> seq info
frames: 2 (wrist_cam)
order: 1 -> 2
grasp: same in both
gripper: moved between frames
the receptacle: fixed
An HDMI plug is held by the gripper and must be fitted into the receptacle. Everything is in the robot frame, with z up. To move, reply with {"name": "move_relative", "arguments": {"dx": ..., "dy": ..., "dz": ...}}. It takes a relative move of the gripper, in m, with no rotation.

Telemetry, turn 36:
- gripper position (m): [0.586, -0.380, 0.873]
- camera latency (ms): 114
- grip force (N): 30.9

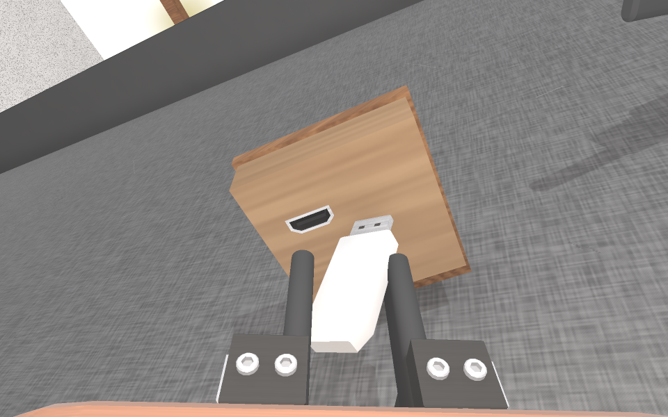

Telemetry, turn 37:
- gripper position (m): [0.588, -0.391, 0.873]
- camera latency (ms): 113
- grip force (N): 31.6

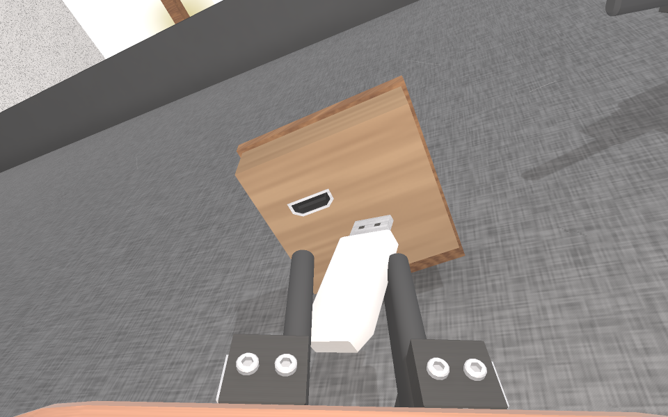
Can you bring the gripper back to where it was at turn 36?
{"name": "move_relative", "arguments": {"dx": -0.002, "dy": 0.011, "dz": 0.000}}
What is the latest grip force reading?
31.6 N
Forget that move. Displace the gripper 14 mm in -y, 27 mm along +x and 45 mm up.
{"name": "move_relative", "arguments": {"dx": 0.027, "dy": -0.014, "dz": 0.045}}
